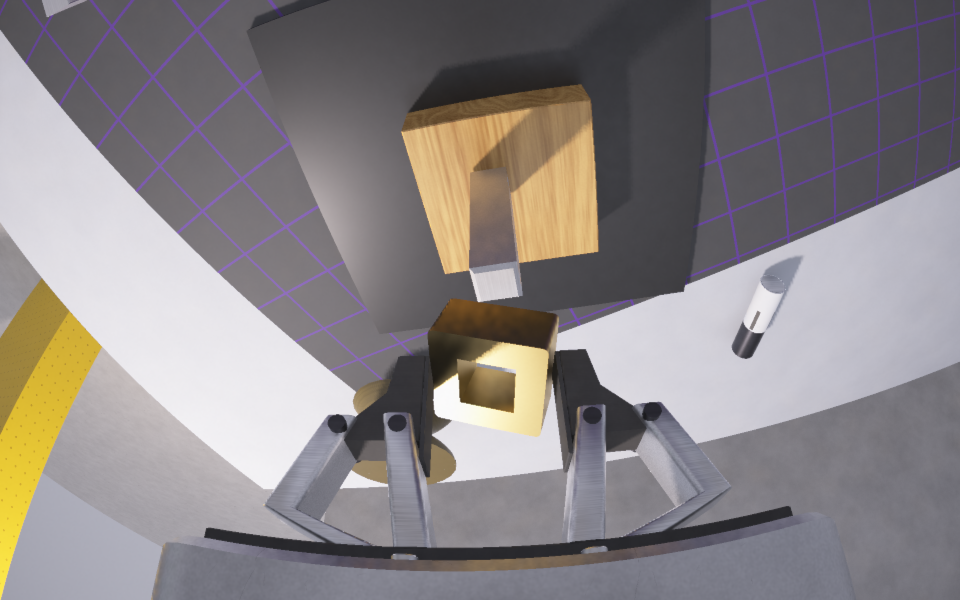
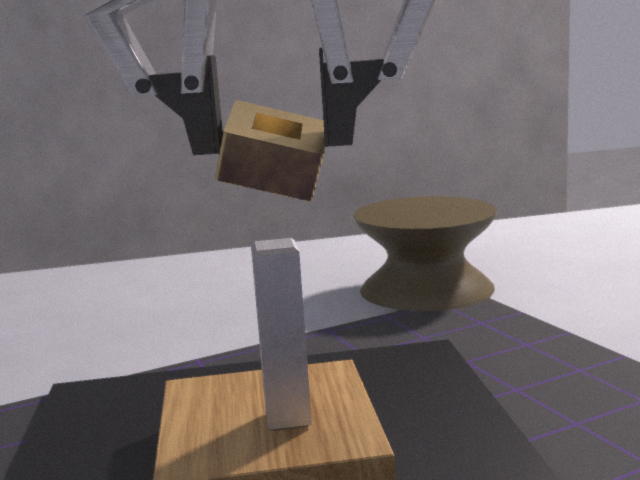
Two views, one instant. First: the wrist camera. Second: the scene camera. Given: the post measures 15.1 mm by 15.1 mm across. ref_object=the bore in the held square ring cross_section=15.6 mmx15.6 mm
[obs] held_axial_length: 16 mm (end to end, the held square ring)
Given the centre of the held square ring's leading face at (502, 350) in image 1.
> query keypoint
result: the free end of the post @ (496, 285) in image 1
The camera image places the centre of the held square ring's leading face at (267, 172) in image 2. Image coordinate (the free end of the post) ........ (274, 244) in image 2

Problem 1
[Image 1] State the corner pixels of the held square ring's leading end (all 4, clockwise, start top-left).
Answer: (449, 296), (559, 313), (550, 399), (453, 380)
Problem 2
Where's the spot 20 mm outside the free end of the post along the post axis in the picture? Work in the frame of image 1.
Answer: (499, 332)
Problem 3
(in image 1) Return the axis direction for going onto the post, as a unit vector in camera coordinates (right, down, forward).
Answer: [-0.01, -0.70, 0.72]
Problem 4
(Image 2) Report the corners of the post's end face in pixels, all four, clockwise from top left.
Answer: (254, 241), (290, 237), (294, 246), (256, 250)
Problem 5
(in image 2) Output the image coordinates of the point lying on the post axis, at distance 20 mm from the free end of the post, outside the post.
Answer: (269, 184)
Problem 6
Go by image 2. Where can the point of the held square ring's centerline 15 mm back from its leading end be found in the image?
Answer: (276, 130)
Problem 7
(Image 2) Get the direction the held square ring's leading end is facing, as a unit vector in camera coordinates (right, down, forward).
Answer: [-0.23, 0.86, 0.46]
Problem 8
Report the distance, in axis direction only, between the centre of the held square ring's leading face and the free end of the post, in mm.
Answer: 23.4 mm
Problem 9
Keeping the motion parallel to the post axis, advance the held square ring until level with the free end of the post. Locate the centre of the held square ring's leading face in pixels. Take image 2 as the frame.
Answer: (273, 240)
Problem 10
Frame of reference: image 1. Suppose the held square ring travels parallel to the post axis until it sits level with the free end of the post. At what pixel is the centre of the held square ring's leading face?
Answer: (499, 294)
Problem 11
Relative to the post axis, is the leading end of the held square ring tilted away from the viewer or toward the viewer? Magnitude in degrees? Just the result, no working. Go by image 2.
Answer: Away, 14.6°
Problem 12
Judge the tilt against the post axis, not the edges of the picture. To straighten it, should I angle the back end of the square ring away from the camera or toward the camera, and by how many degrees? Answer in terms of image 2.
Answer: Away from the camera, 14.6 degrees
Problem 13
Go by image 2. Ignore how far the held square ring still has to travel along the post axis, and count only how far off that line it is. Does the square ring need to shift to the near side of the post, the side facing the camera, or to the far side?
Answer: near
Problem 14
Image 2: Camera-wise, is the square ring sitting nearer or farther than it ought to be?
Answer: farther
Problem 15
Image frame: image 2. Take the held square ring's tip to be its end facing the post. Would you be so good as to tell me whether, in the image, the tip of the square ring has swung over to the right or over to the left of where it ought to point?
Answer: It has swung 15.8° over to the left.
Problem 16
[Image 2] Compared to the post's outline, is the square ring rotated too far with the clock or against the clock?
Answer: with
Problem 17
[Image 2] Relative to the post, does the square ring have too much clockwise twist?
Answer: Yes.
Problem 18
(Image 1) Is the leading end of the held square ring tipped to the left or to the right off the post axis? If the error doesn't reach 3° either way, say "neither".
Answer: Right
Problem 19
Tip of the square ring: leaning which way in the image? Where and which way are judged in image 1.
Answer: Right
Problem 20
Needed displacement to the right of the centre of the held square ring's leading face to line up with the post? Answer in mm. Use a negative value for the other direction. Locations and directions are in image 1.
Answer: -0.5
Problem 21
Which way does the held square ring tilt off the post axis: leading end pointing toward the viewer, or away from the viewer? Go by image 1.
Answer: Away
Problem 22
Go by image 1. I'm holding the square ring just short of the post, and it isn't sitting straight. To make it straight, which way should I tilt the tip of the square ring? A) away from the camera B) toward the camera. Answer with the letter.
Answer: B
